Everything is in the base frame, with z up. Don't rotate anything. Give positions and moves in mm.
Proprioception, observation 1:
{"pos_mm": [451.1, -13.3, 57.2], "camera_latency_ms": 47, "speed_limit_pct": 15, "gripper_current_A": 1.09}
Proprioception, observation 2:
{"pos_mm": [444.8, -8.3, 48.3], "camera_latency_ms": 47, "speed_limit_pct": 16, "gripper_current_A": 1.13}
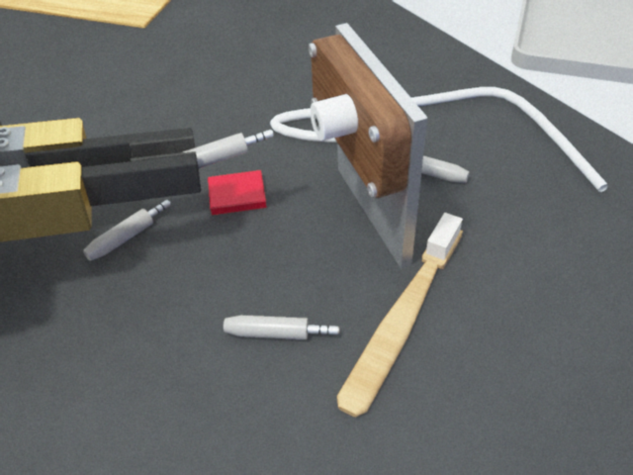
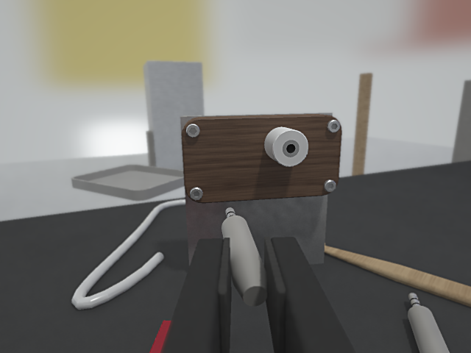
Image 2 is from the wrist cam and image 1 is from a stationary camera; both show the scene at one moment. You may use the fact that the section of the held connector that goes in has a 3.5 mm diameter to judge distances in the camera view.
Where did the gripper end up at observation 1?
[451.1, -13.3, 57.2]
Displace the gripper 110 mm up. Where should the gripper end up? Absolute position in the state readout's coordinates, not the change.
[444.8, -8.3, 158.3]
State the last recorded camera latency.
47 ms
